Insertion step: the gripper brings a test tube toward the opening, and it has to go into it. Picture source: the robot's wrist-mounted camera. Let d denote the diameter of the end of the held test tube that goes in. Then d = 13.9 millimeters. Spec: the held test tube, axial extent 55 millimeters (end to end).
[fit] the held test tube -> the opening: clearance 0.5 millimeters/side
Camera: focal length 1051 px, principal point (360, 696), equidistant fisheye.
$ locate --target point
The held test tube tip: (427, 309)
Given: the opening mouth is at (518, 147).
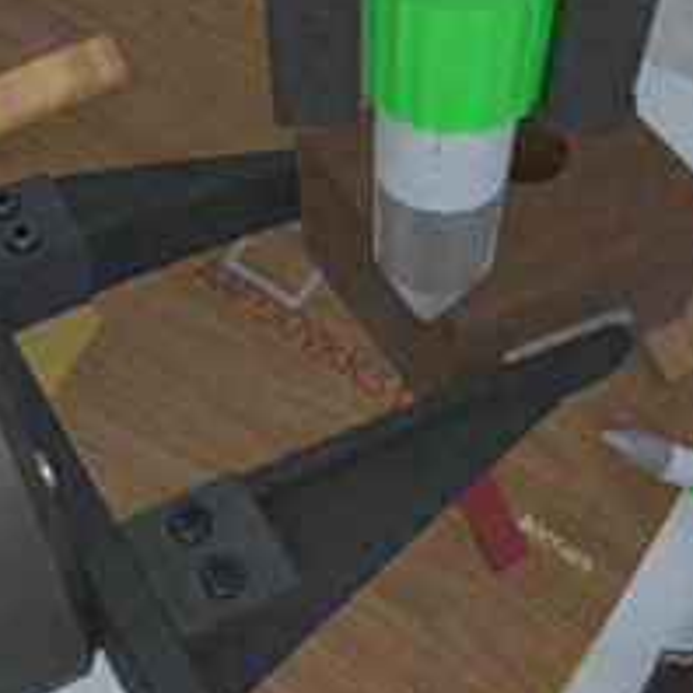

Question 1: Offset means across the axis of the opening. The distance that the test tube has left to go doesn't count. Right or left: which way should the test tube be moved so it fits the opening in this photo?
right
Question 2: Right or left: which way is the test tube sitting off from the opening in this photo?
left
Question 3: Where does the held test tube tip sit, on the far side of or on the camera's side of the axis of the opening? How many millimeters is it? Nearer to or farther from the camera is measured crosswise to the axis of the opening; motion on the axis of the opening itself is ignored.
Camera's side, 32.3 mm
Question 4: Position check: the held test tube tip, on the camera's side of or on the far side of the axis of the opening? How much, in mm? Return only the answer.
Camera's side, 32.3 mm
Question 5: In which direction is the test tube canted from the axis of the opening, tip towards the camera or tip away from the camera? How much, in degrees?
0°
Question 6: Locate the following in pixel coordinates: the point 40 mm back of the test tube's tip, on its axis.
(449, 76)
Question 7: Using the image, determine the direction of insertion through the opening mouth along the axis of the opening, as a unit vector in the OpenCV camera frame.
[0.00, 0.26, 0.97]
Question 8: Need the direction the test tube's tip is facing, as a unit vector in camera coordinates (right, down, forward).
[0.00, 0.26, 0.97]
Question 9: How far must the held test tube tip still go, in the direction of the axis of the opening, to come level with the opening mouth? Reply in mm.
0.2 mm
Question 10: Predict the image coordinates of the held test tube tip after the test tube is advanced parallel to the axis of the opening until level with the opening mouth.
(427, 310)
